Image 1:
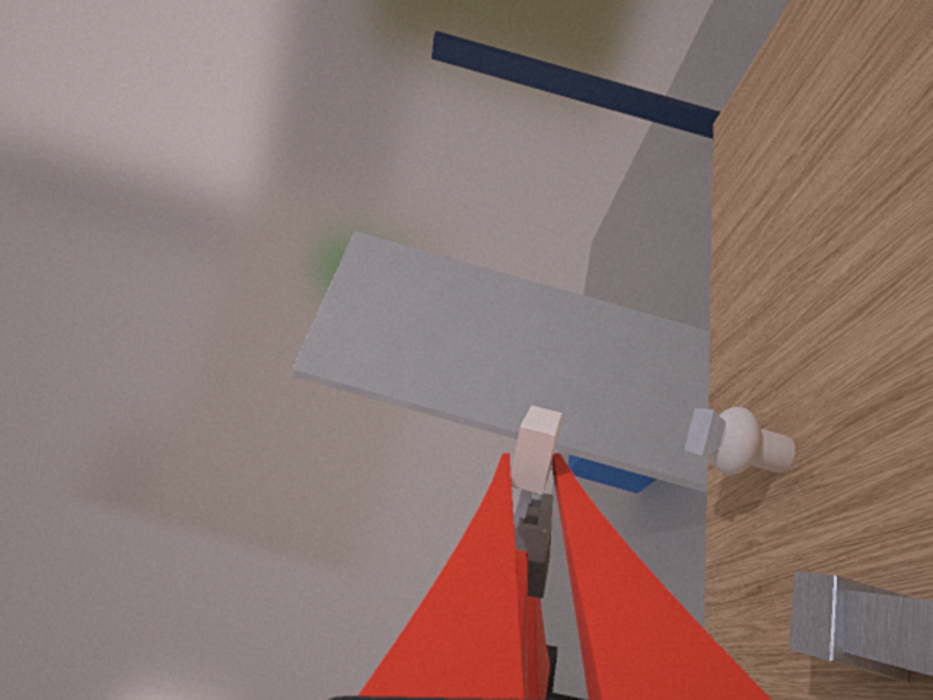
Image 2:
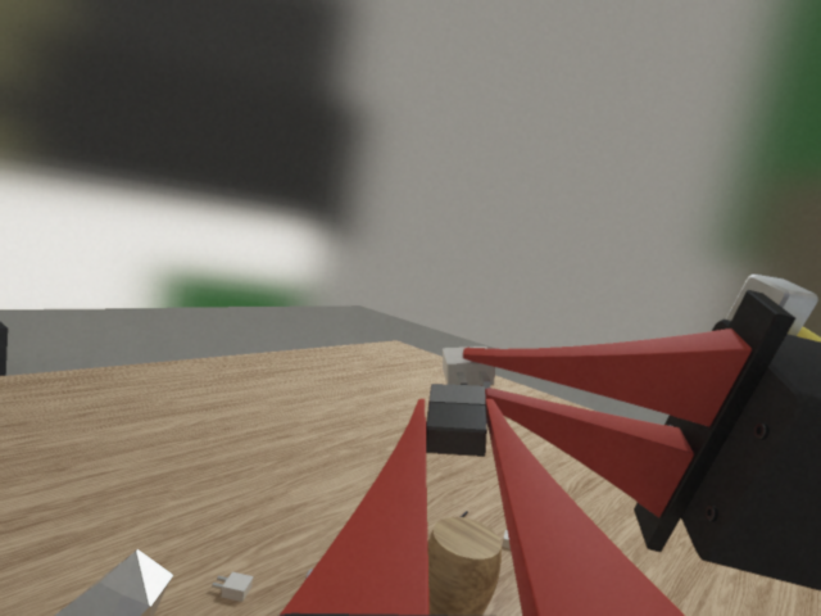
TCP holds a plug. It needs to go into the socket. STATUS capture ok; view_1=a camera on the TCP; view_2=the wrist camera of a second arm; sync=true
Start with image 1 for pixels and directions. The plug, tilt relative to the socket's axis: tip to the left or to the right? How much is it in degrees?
9° left
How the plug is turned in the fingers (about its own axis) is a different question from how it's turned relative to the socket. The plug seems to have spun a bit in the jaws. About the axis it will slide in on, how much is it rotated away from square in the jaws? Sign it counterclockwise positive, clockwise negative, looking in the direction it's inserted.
-13°
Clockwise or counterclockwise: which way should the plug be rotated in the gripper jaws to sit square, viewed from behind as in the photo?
Counterclockwise
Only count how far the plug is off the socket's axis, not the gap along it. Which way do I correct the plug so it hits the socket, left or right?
right
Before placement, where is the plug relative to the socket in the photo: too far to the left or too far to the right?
It's too far to the left.
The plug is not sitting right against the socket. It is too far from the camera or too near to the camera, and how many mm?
Too near to the camera, by 5.7 mm.
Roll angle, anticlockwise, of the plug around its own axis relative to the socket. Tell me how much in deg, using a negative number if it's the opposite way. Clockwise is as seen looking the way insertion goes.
-2
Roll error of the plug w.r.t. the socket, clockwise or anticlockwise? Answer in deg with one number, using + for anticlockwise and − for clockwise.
-2
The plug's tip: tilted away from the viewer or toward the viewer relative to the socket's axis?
Toward
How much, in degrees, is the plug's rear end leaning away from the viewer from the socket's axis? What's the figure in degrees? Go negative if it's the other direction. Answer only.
+7
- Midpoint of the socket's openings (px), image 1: (533, 510)
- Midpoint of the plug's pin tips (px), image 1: (523, 507)
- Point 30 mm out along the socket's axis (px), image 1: (536, 417)
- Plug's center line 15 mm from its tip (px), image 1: (534, 458)
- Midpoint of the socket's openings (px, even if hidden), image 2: (457, 397)
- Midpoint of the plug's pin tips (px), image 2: (475, 385)
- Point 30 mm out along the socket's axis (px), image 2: (458, 354)
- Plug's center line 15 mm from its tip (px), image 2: (468, 369)
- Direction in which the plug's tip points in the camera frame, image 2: [0.04, 0.26, -0.96]
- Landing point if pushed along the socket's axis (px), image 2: (475, 393)
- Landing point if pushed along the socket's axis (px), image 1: (523, 522)
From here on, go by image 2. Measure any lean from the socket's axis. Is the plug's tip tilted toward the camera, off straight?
Yes.
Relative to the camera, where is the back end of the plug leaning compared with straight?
Away from the camera
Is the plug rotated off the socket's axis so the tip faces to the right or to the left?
Right
